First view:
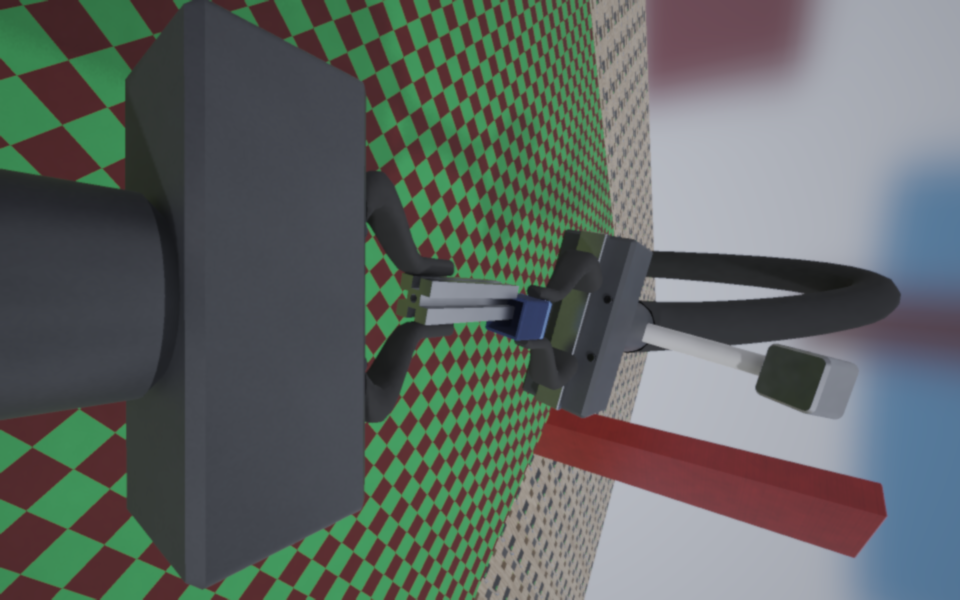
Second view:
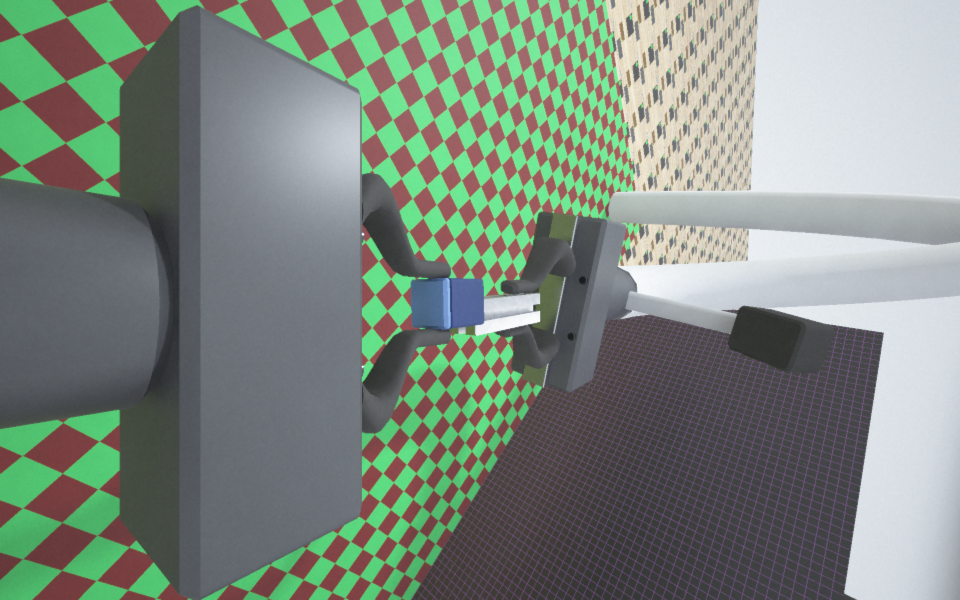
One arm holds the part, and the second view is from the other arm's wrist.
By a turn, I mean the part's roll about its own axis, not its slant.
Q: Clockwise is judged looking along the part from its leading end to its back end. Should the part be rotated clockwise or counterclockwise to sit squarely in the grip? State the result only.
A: Clockwise

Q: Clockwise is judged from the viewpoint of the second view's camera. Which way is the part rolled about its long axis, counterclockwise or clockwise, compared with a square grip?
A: Counterclockwise

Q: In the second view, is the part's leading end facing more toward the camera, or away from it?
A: Toward

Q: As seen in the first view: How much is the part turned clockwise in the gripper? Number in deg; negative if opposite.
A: 13

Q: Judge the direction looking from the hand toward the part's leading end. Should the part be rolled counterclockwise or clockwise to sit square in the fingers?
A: Counterclockwise
